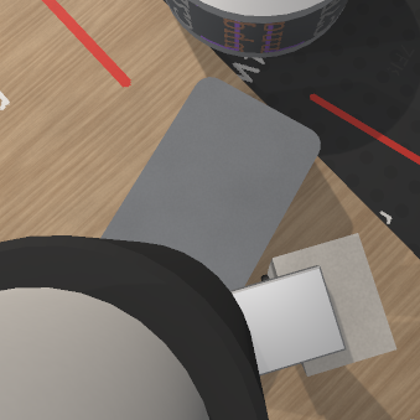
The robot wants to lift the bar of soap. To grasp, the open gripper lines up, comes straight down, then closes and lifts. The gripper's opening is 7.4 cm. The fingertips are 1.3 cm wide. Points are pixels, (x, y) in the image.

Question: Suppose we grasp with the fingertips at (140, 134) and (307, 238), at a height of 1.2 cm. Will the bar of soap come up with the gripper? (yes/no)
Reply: yes
